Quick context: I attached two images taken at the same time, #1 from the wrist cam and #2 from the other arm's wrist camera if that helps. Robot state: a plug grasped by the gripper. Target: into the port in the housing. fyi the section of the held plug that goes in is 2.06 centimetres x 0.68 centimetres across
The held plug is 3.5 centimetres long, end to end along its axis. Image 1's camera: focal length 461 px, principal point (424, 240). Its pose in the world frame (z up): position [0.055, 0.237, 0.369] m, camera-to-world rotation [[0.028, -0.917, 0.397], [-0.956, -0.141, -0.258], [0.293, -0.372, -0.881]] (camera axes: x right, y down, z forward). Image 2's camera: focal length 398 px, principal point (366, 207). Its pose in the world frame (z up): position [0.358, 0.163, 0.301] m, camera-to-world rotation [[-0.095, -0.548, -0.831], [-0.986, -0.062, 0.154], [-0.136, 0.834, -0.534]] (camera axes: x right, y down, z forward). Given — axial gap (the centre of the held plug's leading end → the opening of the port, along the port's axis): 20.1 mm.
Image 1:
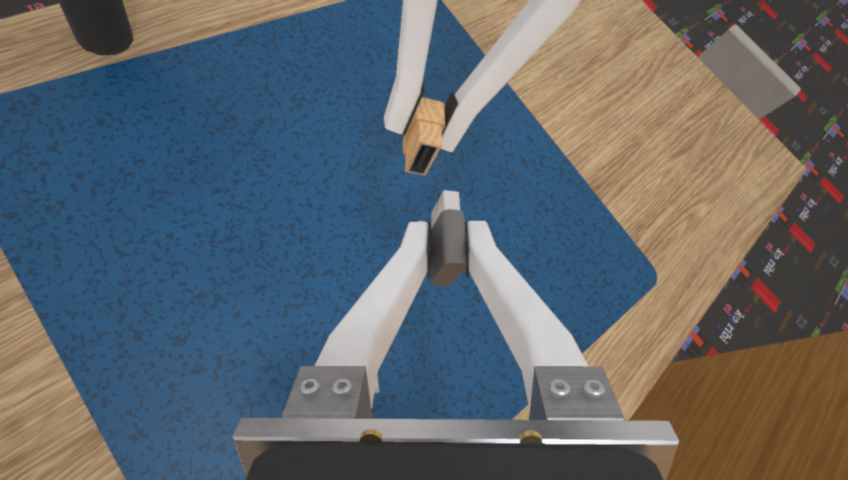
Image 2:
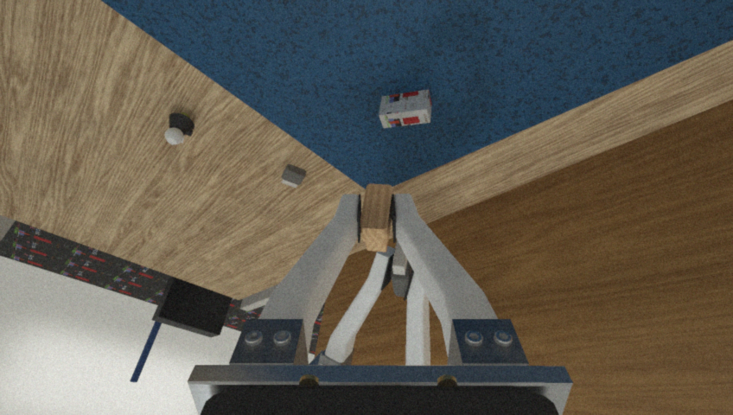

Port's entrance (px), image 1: (422, 159)
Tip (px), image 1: (444, 202)
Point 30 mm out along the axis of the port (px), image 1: (421, 216)
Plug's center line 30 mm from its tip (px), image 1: (447, 264)
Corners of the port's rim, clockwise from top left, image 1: (421, 144), (437, 147), (423, 173), (409, 170)
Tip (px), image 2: (400, 250)
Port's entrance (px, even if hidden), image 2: (379, 232)
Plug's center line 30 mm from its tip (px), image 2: (403, 274)
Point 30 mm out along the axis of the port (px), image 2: (382, 259)
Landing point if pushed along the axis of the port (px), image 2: (400, 231)
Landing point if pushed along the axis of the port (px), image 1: (444, 165)

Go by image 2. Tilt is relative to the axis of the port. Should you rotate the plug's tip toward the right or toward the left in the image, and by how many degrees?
Toward the right, 2°

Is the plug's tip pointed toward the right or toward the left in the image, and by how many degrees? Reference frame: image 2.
Toward the left, 2°

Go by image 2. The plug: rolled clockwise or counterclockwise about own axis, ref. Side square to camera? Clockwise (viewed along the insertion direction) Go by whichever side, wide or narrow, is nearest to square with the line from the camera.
Counterclockwise

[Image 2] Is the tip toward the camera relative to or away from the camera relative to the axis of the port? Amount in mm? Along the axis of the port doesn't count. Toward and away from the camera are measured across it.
0 mm

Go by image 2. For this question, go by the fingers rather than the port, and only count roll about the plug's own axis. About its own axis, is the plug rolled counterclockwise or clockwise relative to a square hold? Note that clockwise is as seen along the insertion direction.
Clockwise

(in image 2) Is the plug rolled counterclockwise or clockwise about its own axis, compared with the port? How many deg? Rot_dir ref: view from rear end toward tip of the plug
Counterclockwise, 3°

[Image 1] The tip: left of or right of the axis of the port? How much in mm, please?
Right, 10 mm

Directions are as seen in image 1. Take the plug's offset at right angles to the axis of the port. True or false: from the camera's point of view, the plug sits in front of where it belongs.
False

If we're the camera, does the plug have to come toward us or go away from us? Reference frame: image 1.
toward us
